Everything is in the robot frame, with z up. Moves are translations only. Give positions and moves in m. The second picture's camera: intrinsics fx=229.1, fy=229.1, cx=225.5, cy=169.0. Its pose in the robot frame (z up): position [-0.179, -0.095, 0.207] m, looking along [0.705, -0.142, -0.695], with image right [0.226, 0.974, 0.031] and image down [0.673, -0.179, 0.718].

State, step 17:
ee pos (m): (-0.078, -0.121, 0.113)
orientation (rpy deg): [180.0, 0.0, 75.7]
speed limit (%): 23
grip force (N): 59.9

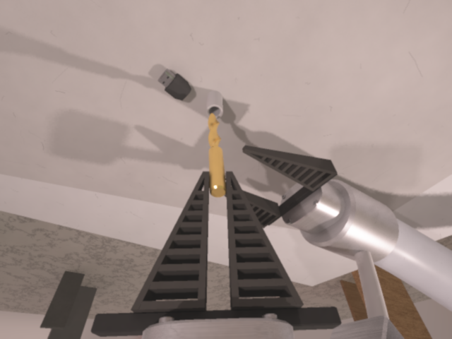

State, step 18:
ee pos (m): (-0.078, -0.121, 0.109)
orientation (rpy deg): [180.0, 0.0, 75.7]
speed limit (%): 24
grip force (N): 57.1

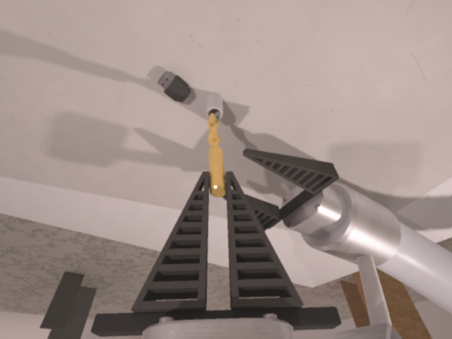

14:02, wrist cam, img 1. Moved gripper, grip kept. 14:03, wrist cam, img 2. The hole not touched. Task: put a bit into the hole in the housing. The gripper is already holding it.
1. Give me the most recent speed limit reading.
24%
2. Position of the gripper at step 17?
(-0.078, -0.121, 0.113)
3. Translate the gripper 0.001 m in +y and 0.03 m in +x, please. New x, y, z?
(-0.048, -0.120, 0.109)
